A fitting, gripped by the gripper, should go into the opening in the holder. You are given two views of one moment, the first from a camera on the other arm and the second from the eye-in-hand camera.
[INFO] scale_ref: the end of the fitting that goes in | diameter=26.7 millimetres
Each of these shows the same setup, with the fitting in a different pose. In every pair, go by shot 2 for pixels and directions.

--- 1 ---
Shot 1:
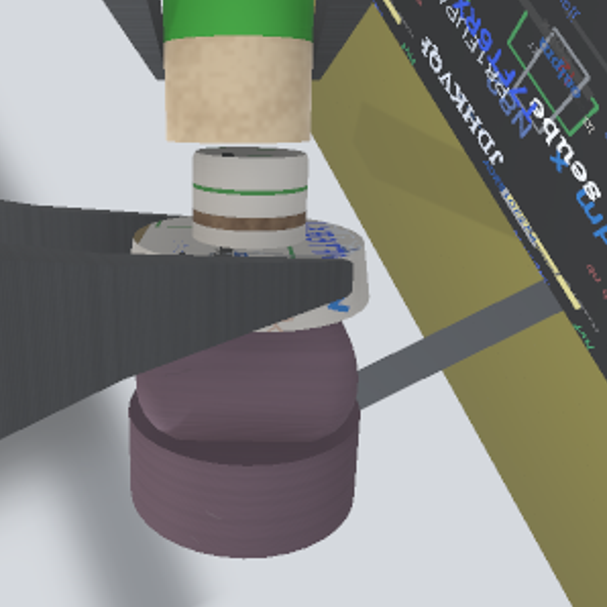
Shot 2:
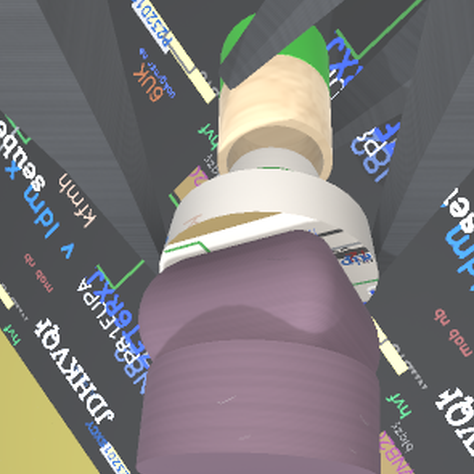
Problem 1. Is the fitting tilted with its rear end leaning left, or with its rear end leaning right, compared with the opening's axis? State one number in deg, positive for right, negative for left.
-2.7

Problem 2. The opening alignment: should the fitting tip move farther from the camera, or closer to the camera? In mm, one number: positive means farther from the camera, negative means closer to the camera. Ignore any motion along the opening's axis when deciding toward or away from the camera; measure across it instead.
-3.3

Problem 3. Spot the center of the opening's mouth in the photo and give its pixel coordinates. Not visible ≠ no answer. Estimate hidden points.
[275, 165]

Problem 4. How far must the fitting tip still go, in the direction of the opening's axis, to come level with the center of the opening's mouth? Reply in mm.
2.6 mm

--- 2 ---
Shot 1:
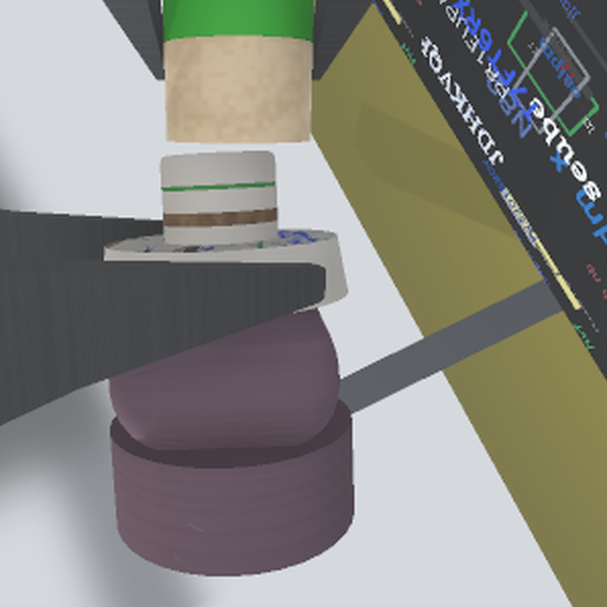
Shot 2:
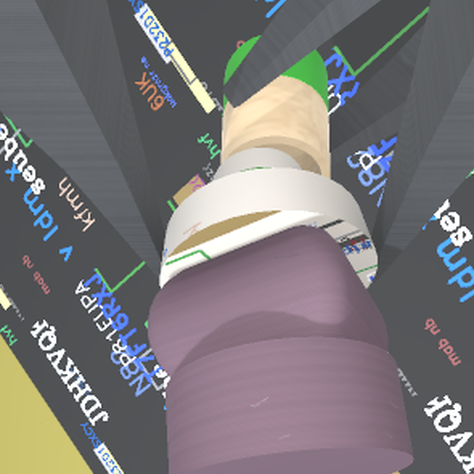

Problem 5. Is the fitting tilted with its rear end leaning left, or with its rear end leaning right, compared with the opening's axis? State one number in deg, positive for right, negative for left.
6.3

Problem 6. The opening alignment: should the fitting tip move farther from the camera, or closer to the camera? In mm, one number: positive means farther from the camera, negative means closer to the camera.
3.0

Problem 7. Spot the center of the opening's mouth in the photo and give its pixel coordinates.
[275, 180]

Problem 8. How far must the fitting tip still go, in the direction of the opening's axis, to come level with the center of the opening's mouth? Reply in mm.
3.4 mm

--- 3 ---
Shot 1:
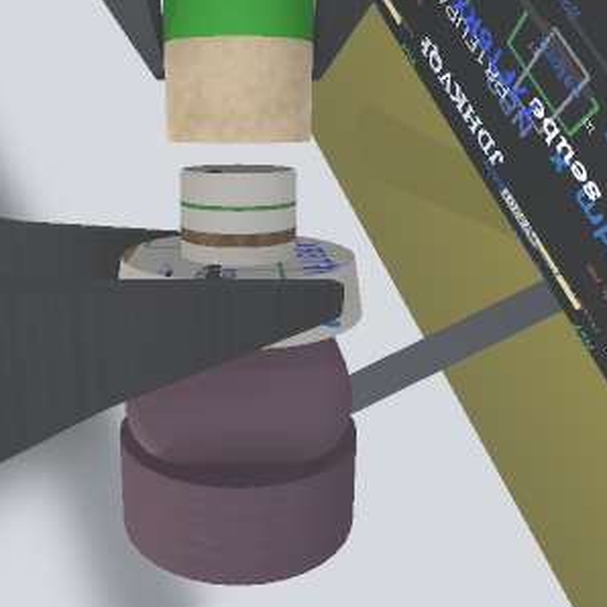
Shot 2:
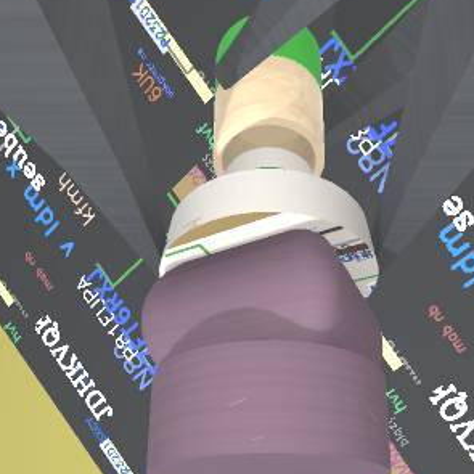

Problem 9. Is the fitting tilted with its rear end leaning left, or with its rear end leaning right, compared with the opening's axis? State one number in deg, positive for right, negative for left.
0.0

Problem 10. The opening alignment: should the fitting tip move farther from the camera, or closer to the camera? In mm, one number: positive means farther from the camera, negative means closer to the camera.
0.0

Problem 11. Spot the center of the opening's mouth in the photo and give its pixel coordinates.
[268, 163]

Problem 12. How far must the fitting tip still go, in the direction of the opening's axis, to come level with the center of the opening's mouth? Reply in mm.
6.3 mm
